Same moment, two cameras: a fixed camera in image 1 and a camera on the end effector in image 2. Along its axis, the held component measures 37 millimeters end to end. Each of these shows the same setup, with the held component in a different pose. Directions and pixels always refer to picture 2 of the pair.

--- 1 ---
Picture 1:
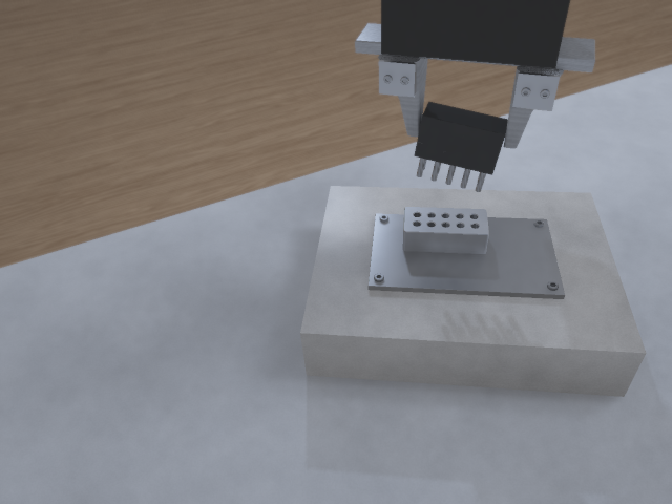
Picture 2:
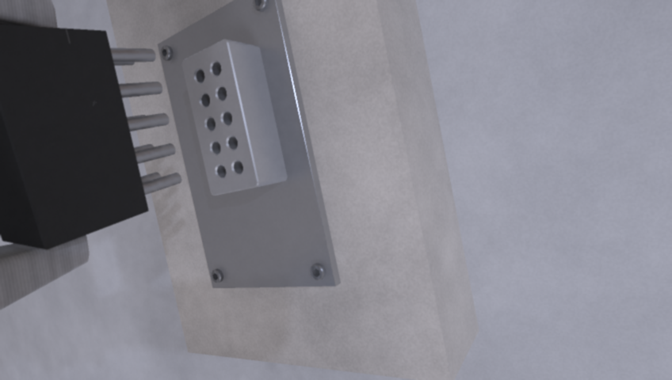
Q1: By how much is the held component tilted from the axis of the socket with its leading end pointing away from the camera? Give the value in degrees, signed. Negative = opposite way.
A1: 4
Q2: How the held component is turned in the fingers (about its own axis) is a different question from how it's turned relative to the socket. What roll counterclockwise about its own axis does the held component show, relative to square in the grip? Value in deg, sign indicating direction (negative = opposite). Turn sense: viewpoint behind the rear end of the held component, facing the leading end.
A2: 0
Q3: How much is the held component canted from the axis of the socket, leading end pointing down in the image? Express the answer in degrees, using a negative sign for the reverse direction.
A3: -7
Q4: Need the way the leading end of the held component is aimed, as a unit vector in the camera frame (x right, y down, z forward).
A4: [0.46, -0.28, 0.84]

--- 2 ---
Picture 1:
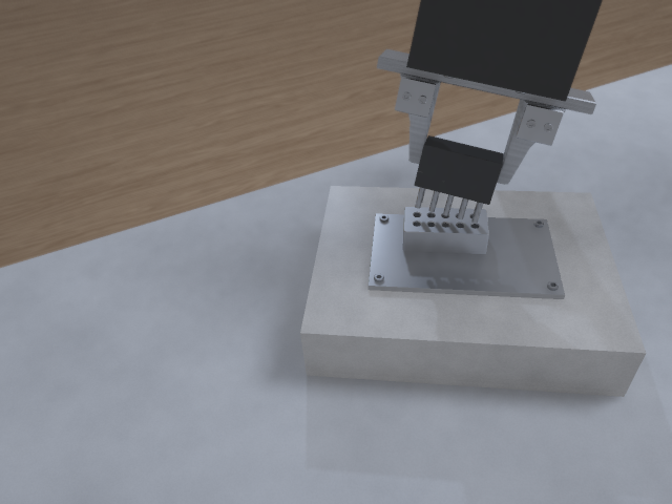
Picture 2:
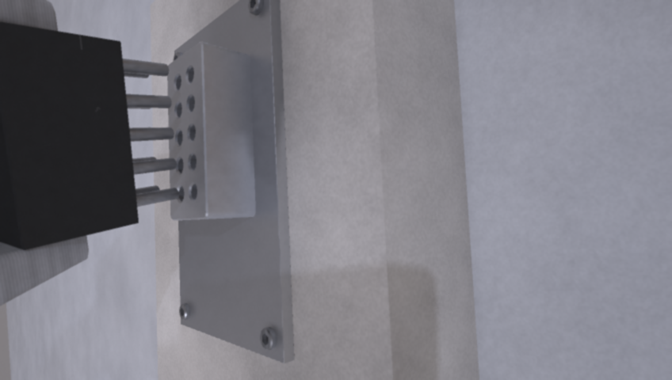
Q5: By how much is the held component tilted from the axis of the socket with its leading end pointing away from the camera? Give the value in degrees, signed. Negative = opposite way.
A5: 15
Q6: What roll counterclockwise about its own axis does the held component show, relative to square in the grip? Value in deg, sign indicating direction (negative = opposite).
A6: -2
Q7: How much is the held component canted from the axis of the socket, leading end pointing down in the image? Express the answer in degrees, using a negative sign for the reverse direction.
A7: -7
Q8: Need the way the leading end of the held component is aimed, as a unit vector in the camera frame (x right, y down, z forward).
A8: [0.52, -0.15, 0.84]

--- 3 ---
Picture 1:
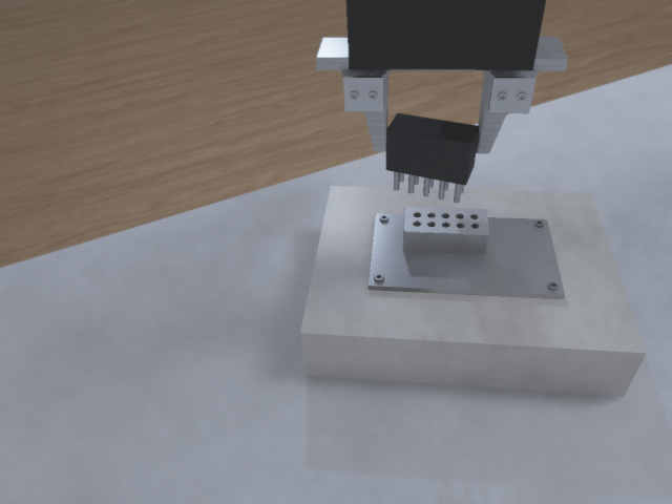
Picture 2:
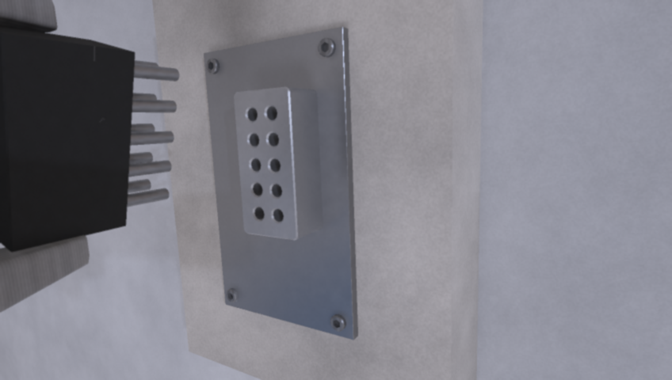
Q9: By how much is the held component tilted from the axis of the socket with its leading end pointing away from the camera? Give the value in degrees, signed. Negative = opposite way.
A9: 0
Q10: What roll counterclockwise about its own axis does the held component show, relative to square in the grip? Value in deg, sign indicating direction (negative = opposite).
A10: -16
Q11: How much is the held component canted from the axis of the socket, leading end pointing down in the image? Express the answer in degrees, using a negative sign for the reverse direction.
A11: 0
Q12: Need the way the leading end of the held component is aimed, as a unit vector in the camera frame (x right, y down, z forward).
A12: [0.52, -0.15, 0.84]

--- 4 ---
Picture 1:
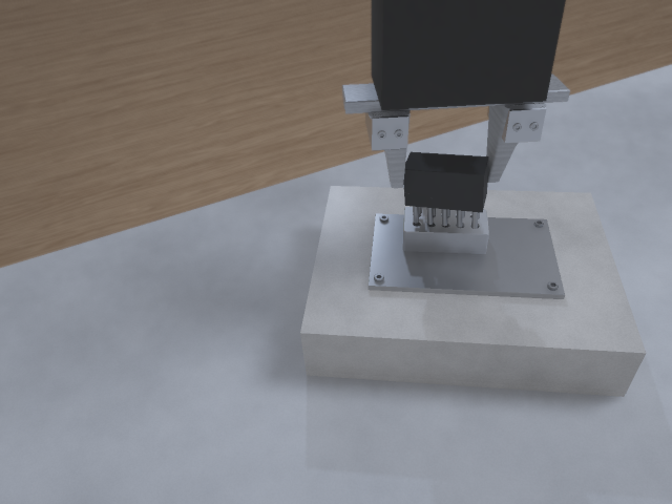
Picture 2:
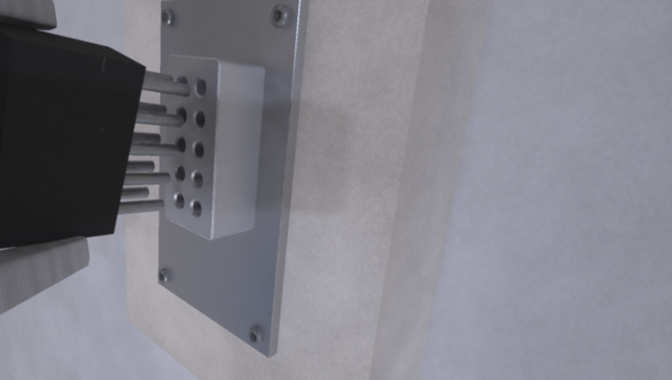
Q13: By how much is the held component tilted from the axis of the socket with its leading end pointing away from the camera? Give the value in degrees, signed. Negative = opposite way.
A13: 2
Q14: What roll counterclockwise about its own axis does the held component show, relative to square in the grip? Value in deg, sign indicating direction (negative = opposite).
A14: -22
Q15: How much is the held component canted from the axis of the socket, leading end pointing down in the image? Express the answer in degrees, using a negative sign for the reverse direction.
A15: 5
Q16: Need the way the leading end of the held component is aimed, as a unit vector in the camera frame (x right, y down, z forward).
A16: [0.58, -0.05, 0.81]
